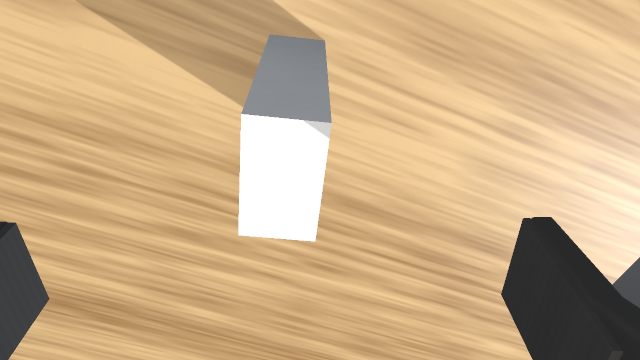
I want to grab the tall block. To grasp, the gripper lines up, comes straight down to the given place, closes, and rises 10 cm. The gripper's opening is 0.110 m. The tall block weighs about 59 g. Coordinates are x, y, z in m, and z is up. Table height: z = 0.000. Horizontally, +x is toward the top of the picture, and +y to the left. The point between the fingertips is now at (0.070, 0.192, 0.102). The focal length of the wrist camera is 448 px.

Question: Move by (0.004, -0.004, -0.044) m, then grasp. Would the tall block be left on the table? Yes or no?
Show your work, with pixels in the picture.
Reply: Open fingertips: (117, 154) and (471, 152)
Their height above the table: 0.058 m
Way in: clear.
The fingers overlap it by 0.022 m from their tips.
Width at the pads: 0.023 m
Once gripped, the pads press on it head-on.
Weight: about 59 g
Center of mass: (288, 121), 0.003 m horizontally from the middle of where it's gripped
The pads can hold that.
Answer: No
